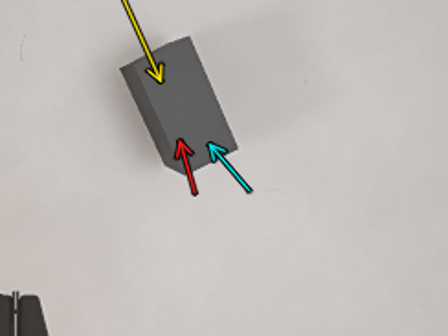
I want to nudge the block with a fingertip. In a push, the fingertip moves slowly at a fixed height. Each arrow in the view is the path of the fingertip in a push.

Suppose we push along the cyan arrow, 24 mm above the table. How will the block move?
It slides along with almost no turn.
